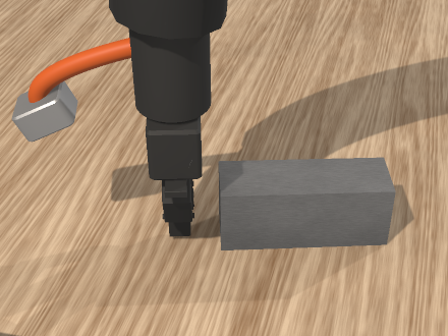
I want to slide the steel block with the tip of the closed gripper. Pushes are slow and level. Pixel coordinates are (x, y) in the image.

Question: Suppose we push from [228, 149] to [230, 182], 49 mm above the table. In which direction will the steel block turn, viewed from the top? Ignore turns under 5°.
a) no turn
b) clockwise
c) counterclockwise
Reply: c
